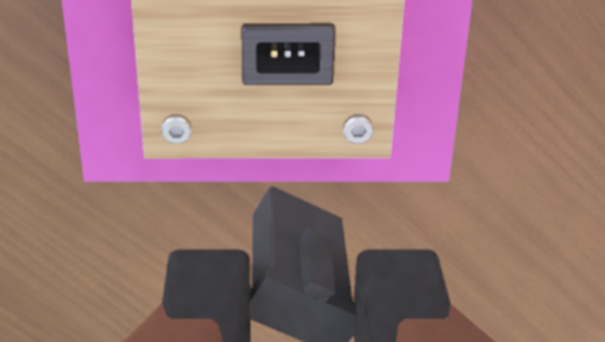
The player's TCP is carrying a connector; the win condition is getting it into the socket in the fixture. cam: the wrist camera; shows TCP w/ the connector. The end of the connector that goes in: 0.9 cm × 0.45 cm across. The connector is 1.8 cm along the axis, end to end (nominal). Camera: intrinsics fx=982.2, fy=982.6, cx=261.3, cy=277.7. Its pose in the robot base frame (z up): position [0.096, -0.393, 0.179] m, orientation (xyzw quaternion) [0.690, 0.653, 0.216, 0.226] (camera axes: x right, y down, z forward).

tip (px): (297, 216)
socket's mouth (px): (288, 57)
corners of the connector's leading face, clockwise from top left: (270, 183), (343, 217), (323, 247), (251, 215)
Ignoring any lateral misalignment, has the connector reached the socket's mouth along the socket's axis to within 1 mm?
no
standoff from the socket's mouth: 45.2 mm
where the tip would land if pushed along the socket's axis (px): (287, 47)
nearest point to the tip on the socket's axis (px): (298, 228)
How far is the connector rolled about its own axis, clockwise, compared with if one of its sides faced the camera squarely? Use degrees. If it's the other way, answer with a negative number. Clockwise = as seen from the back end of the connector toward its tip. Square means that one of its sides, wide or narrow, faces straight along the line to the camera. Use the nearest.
32
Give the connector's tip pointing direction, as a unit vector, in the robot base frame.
[0.02, 0.00, -1.00]
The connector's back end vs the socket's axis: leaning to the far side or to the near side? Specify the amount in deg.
1° to the near side
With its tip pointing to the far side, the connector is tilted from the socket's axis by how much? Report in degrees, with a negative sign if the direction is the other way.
1
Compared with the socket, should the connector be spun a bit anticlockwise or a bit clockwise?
anticlockwise
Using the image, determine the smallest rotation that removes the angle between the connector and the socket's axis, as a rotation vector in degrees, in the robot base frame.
[0, 1, 0]
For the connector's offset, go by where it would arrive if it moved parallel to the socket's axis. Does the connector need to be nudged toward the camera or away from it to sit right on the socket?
Away from it
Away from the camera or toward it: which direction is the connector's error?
Toward the camera.
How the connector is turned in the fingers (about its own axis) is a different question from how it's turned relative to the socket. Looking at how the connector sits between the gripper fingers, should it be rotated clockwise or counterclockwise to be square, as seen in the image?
Counterclockwise
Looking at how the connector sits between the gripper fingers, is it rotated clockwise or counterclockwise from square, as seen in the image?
Clockwise
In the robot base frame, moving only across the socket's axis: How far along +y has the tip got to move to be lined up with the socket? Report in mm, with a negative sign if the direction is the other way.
0.0
